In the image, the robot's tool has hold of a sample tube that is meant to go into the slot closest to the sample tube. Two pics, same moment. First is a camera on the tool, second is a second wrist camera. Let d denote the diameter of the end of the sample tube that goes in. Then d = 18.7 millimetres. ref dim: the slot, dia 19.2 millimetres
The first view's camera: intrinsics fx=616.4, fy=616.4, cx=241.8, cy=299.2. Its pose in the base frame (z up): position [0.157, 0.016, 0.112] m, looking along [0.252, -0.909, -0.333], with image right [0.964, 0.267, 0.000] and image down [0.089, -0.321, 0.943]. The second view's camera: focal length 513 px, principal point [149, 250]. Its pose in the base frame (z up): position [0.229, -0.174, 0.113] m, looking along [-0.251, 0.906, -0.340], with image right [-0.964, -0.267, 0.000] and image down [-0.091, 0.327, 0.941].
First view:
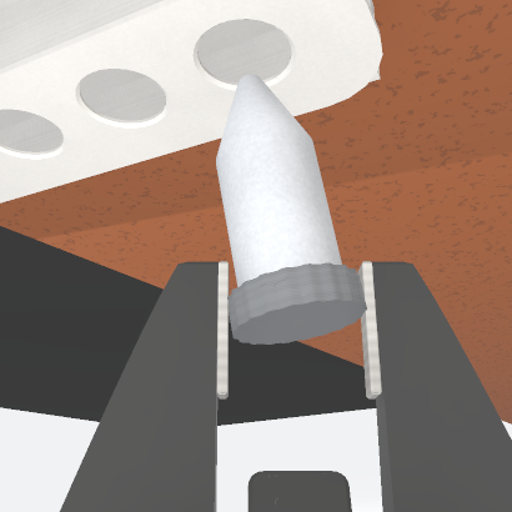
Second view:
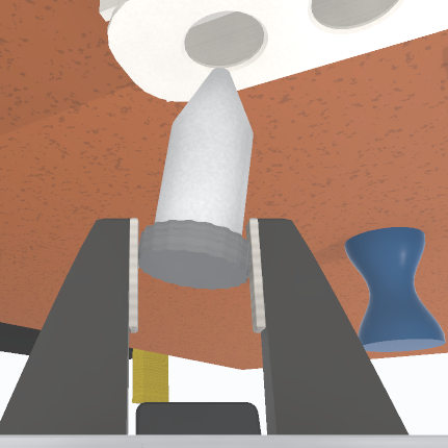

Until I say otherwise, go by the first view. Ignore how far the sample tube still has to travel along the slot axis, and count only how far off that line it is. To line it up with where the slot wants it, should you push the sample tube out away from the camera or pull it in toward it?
Push out
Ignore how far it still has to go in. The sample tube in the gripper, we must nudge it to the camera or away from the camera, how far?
Away from the camera, 1.7 mm.
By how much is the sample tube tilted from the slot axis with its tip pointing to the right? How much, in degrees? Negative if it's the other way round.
-10
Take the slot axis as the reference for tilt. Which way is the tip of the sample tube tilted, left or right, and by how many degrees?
Left, 10 degrees
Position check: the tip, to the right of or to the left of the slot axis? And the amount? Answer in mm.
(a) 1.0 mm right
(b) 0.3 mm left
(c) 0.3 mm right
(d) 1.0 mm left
a
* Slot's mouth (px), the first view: [244, 57]
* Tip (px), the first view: [249, 82]
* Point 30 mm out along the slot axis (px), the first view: [244, 187]
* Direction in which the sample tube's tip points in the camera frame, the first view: [-0.17, -0.93, 0.32]
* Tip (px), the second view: [220, 74]
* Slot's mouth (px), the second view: [224, 44]
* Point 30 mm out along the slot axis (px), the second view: [230, 153]
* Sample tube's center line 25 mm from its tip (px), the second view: [207, 164]
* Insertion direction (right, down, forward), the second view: [0.00, -0.94, 0.34]
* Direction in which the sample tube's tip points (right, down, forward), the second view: [0.17, -0.92, 0.34]
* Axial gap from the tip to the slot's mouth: 7.4 mm
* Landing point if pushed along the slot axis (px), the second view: [219, 49]
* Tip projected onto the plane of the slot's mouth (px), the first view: [249, 52]
